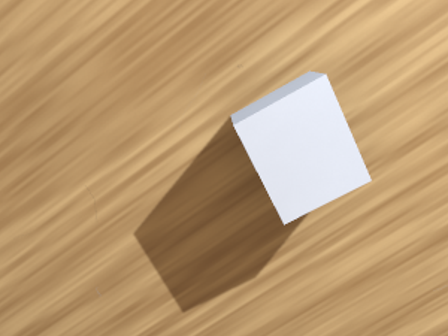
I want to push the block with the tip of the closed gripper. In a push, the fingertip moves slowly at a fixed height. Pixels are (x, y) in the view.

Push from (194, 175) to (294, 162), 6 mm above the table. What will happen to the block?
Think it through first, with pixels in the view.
In the view, it goes mostly right.
The center of mass is at (297, 146). Projected to the push's height, it's at (293, 141).
The push's line passes below the center of mass.
Pushing right, below the center of mass, turns it counterclockwise.
Answer: It slides, and turns counterclockwise by about 40° (seen from above).
